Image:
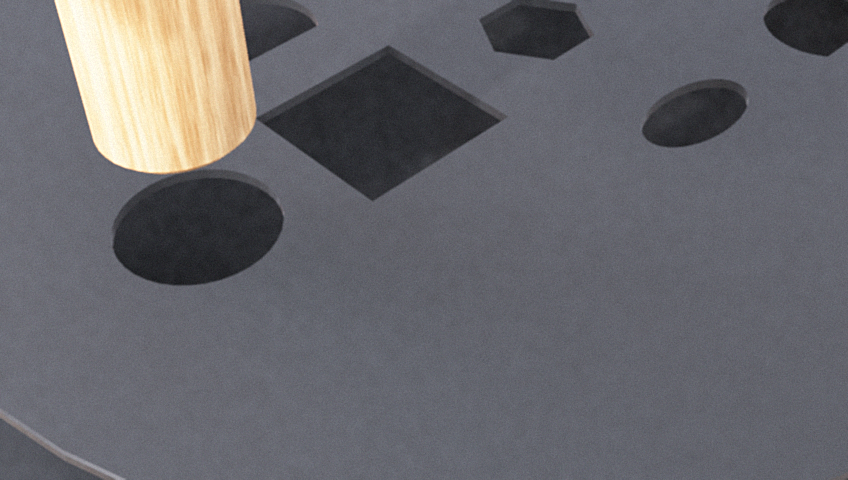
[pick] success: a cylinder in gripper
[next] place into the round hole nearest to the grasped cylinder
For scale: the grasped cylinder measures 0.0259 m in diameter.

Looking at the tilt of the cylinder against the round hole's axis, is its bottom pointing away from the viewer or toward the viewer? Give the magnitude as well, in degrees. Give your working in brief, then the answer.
If it were straight, the cylinder would be seen about 53° from end-on
It's seen about 53° from end-on
Its tail end leans 53 - 53 = 0°
Answer: 0°
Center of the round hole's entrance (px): (197, 224)
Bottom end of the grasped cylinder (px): (177, 129)
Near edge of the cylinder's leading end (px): (186, 171)
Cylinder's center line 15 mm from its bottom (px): (160, 51)
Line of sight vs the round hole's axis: 49°
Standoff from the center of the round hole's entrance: 20.5 mm
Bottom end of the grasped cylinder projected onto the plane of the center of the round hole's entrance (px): (197, 224)
